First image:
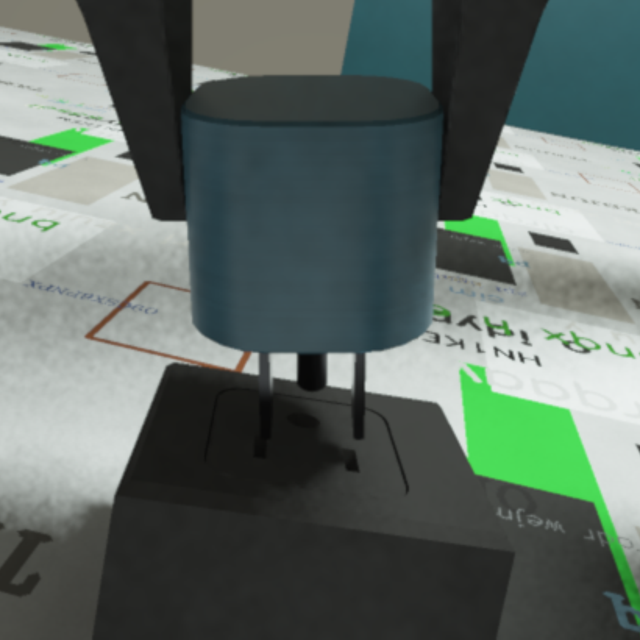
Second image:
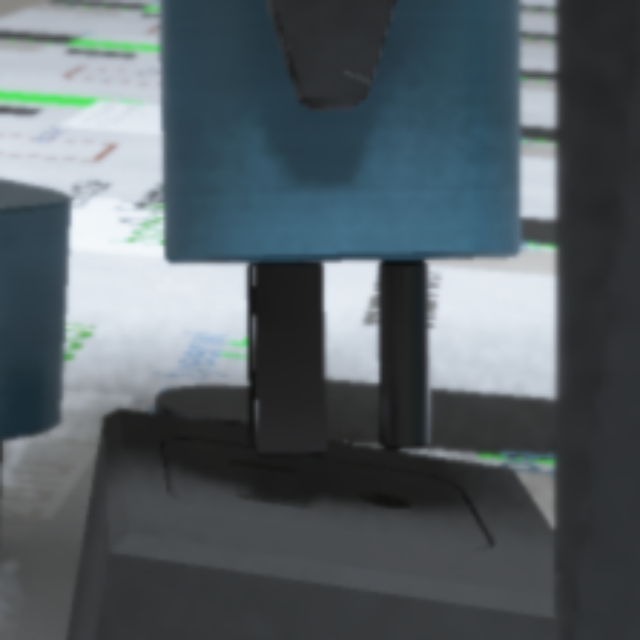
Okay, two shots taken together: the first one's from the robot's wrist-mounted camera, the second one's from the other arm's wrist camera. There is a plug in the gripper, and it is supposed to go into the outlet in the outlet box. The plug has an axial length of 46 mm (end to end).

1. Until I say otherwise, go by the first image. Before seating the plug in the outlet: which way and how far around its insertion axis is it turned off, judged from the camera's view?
clockwise 1.6°
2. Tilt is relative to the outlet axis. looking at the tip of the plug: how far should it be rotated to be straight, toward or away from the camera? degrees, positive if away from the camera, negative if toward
-11.4°
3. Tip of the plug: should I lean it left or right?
Left.
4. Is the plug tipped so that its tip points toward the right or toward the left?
Its tip points toward the right.
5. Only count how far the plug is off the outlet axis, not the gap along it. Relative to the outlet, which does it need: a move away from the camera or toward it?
toward
